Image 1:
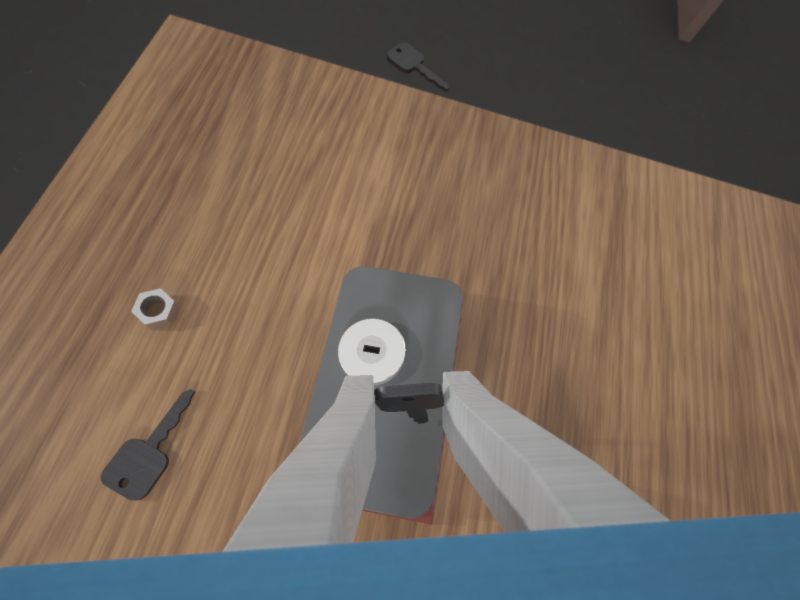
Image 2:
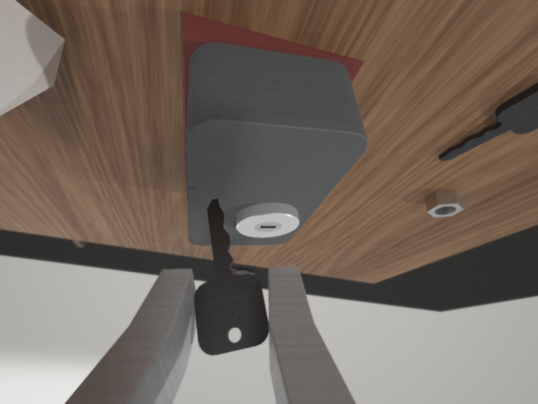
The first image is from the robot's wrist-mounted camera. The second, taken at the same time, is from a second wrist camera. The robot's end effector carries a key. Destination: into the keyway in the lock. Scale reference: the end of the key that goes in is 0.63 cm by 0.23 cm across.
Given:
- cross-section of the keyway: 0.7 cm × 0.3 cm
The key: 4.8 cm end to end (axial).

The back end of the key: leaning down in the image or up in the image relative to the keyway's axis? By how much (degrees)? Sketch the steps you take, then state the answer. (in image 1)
Tip at [420, 420]
30 mm back along its center line: [412, 403]
If it were straight, that would be at [423, 405]
The difference has a component of 1.7 px up in the image
At about 3.1 px/mm, that's 1.7 / 3.1 = 0.5 mm
Its back end leans asin(0.5 / 30) = 1° that way, so its tip points down in the image
Final answer: 1° up
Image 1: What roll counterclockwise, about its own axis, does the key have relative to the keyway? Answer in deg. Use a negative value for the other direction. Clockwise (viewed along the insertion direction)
14
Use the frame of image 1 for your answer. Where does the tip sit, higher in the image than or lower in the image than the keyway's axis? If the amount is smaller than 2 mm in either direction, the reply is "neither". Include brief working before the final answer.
Tip at [420, 420], keyway at [371, 349]
Gap along the axis ≈ 0.3 mm
Pushed straight in, it lands at [420, 420]
Its miss has a component of 71.2 px down in the image
Scale that way ≈ 2.47 px/mm
Offset = 71.2 / 2.47 = 28.8 mm
Final answer: Lower
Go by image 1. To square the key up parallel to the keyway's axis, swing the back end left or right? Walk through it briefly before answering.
Tip at [420, 420]
30 mm back along its center line: [412, 403]
If it were straight, that would be at [423, 405]
The difference has a component of 10.8 px left
At about 3.08 px/mm, that's 10.8 / 3.08 = 3.5 mm
Its back end leans asin(3.5 / 30) = 7° that way, so its tip points right
Final answer: Right
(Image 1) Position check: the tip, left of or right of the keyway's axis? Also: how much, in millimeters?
19.8 mm right
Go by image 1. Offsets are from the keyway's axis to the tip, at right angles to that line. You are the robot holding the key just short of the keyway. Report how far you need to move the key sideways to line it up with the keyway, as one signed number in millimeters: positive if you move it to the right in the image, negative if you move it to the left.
-19.8 mm
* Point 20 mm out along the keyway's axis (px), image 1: [367, 332]
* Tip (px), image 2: [215, 200]
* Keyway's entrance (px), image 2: [268, 226]
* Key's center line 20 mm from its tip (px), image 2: [223, 255]
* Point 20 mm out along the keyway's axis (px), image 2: [272, 272]
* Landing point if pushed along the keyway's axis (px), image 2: [215, 199]
